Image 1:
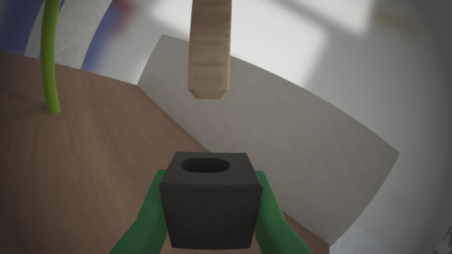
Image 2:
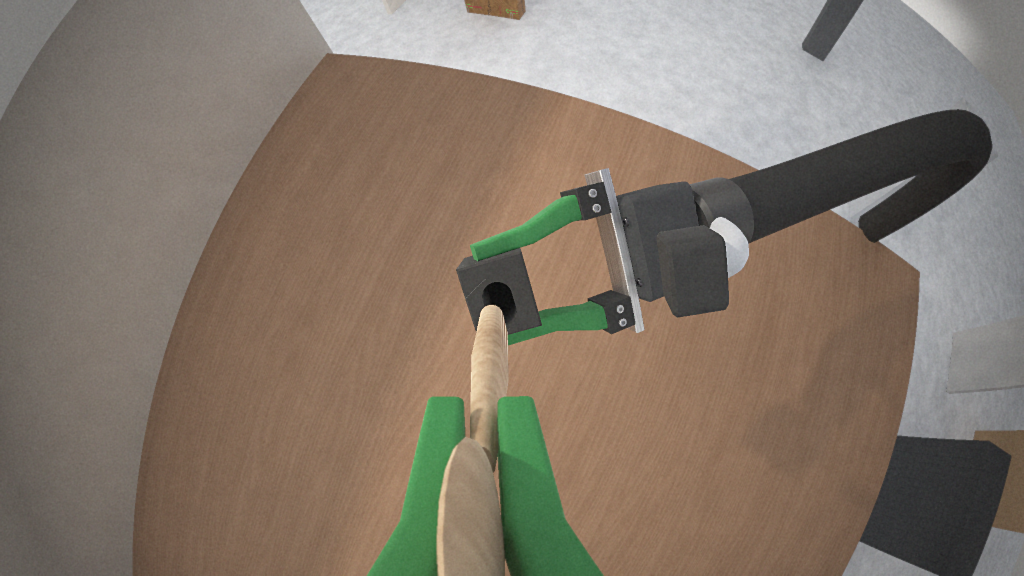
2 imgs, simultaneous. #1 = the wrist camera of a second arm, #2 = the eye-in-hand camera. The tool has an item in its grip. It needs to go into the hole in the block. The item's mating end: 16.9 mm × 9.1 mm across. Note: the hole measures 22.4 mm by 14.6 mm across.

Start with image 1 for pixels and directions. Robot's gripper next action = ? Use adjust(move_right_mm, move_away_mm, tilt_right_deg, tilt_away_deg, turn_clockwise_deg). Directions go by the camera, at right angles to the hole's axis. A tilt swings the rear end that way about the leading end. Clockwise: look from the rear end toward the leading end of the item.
adjust(-0.8, -1.6, 0, 0, -3)

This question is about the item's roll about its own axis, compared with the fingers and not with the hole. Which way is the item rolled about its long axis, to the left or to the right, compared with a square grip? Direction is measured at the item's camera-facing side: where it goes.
Right
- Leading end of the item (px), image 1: (207, 98)
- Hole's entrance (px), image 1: (205, 164)
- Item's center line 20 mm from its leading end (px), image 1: (209, 50)
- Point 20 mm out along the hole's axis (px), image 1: (205, 120)
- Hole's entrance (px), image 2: (499, 304)
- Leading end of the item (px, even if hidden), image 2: (494, 322)
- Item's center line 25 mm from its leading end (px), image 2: (492, 344)
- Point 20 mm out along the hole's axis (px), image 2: (498, 316)
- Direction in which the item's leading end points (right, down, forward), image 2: [0.00, -0.22, 0.97]
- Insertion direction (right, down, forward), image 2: [0.00, -0.22, 0.97]
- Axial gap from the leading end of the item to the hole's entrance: 28.8 mm
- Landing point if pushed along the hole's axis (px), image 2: (495, 303)
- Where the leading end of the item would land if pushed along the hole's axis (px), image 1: (206, 163)

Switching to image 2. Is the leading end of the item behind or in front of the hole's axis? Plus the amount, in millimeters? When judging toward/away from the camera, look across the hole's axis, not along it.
0.1 mm in front
